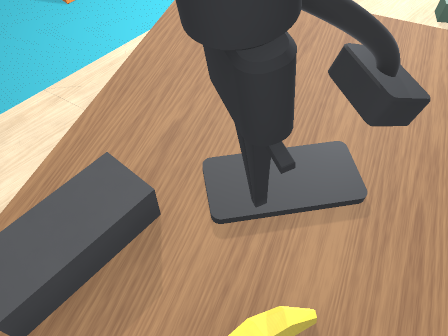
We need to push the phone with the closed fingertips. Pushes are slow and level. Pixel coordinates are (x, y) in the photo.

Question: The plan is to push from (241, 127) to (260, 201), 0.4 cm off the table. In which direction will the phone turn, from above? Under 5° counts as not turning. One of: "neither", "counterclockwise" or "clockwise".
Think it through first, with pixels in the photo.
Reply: In the photo, it goes mostly down.
The center of mass is at (282, 180).
The push's line passes left of the center of mass.
Pushing down, left of the center of mass, turns it counterclockwise.
Answer: counterclockwise
